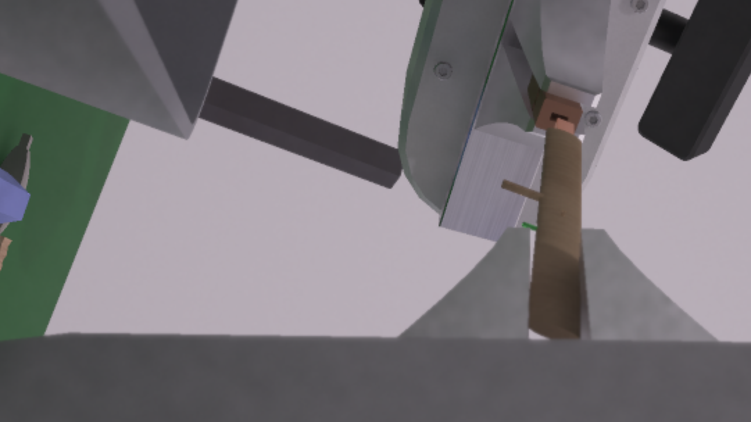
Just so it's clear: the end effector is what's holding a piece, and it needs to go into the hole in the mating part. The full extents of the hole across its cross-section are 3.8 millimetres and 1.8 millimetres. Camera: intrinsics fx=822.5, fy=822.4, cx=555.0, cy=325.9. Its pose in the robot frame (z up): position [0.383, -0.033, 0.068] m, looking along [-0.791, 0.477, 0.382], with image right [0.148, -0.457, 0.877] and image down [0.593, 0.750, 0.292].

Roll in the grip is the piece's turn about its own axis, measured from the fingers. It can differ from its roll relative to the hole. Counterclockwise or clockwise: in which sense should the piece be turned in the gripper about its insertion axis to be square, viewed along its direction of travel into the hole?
Counterclockwise
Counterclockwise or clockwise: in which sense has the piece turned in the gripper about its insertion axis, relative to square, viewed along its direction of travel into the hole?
Clockwise
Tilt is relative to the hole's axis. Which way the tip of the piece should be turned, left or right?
It should be turned to the left.
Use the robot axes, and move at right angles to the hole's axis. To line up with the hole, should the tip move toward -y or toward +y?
+y
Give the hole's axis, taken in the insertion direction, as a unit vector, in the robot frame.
[-1.00, 0.00, 0.05]
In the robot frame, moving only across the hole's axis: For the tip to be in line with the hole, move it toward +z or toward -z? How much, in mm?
+z, 0.2 mm
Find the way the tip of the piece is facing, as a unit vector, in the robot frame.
[-0.98, -0.05, 0.17]
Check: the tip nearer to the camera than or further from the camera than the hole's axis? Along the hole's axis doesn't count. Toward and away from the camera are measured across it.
Nearer
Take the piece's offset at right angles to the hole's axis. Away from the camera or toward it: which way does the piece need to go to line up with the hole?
away
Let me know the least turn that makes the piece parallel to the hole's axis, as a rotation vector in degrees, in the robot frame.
[0, -7, -3]
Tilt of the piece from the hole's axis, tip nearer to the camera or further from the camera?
Further
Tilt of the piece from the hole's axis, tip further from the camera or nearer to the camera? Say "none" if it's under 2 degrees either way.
Further
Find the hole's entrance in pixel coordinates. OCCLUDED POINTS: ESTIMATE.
x=559, y=118
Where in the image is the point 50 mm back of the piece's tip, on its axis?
x=558, y=243
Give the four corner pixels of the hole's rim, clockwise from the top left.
x=552, y=112, x=568, y=117, x=565, y=125, x=549, y=119
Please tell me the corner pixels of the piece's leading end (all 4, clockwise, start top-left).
x=557, y=117, x=574, y=124, x=571, y=130, x=554, y=124
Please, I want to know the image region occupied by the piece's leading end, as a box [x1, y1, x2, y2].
[554, 117, 574, 130]
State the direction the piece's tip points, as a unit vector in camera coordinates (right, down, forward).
[0.03, -0.57, 0.82]
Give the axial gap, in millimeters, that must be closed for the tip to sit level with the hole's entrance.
6.5 mm
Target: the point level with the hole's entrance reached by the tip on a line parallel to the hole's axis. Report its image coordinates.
x=561, y=112
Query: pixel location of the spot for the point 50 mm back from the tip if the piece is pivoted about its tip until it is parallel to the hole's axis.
x=601, y=246
